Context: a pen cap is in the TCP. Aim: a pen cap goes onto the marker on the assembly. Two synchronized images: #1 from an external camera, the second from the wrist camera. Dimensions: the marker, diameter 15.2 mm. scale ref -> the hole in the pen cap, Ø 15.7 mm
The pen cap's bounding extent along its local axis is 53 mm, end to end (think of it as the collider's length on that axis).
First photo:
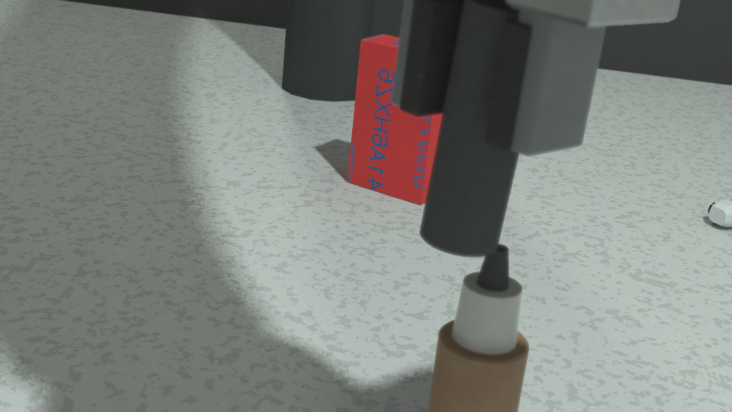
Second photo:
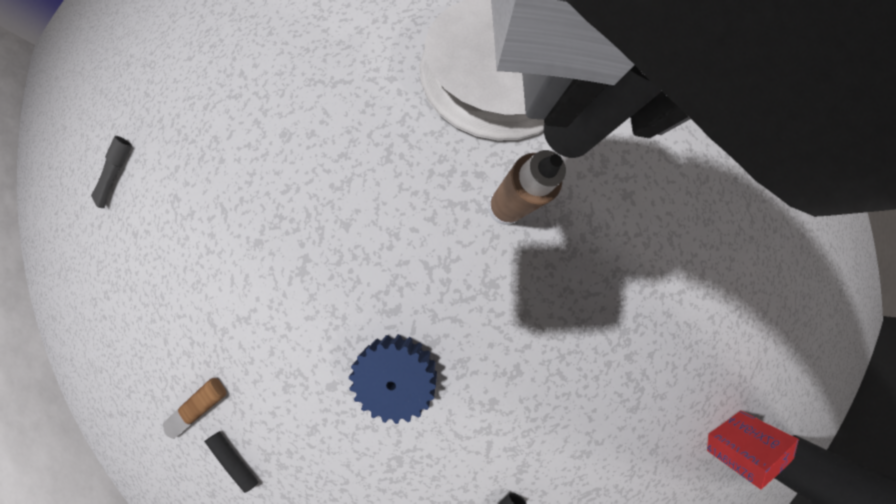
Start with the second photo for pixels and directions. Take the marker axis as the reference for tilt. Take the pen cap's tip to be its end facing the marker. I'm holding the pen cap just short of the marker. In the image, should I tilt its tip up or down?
Down
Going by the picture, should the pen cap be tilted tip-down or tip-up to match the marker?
tip-down
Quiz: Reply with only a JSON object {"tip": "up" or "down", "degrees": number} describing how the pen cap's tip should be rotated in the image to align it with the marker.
{"tip": "down", "degrees": 2}
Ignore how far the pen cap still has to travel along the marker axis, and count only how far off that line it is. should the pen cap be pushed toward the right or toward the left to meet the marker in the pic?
toward the left
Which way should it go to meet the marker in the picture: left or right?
Left
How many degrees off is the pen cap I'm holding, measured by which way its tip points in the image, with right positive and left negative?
3°
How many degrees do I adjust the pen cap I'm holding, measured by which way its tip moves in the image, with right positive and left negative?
-3°
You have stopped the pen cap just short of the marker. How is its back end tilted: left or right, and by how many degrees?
Left, 3°
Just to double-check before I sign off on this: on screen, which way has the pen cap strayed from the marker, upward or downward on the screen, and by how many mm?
Upward, 9.2 mm
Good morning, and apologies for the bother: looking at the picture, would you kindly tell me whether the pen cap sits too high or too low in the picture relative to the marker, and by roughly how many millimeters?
Too high, by 9.2 mm
